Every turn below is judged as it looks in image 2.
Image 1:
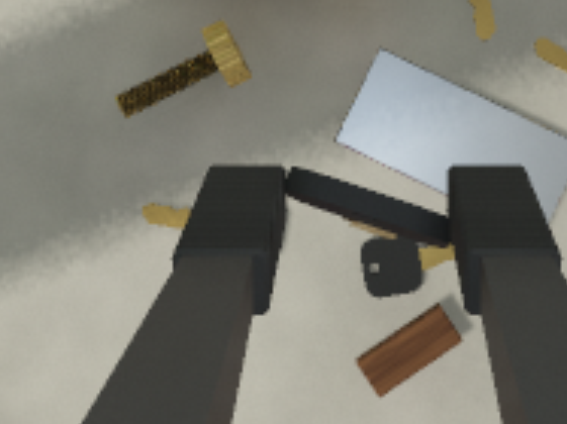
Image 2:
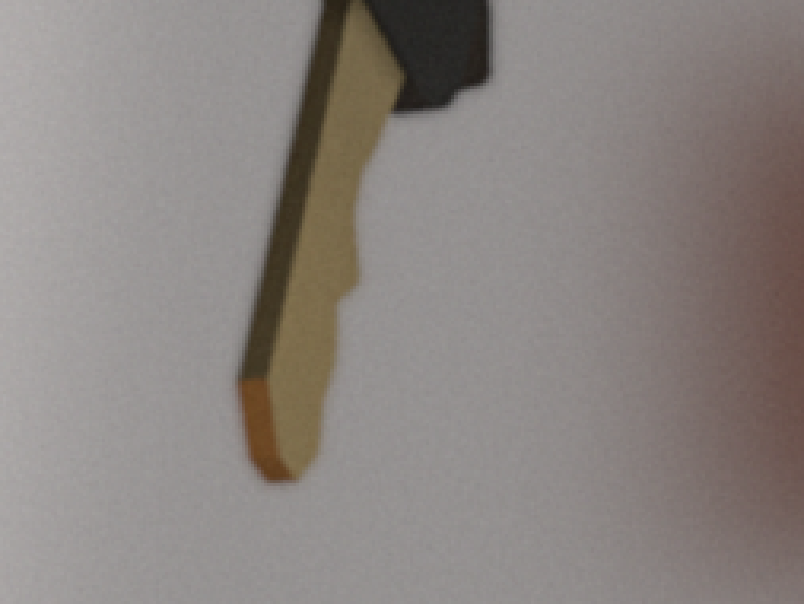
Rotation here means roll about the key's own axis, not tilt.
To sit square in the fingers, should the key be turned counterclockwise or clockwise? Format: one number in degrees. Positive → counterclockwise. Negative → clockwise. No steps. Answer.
-18
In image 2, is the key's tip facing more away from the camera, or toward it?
Toward
